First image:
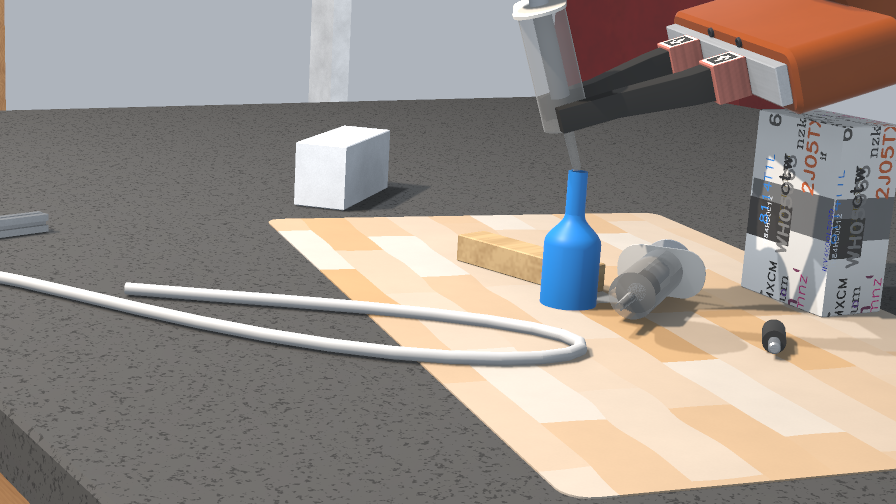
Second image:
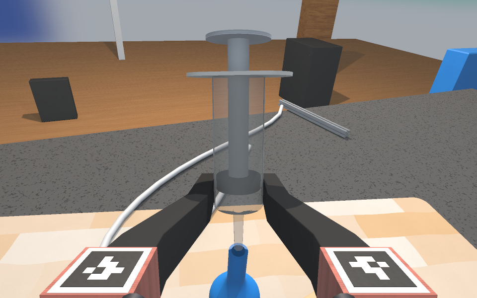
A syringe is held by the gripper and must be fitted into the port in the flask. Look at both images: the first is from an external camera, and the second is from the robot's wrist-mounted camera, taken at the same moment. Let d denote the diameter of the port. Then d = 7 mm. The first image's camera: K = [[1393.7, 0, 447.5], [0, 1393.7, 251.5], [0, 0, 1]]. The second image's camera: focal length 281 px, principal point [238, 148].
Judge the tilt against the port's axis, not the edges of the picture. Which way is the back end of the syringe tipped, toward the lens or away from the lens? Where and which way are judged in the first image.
Toward the lens

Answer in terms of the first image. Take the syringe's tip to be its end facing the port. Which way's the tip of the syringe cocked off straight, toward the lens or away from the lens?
Away

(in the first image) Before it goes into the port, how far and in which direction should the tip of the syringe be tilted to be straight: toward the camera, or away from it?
9° toward the camera

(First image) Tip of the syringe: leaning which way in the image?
Right

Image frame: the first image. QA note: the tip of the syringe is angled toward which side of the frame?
Right

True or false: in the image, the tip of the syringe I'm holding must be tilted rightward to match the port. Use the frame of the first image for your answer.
False
